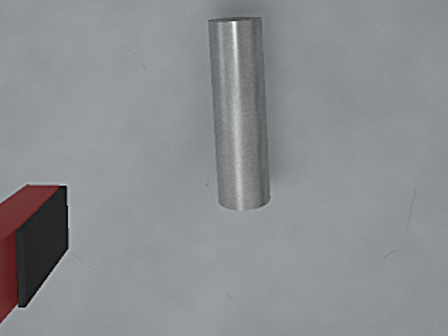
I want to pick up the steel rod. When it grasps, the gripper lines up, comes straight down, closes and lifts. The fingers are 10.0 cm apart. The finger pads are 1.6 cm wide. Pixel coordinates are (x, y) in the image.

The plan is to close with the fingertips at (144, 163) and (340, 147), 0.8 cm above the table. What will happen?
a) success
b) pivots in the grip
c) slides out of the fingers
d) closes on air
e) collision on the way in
a
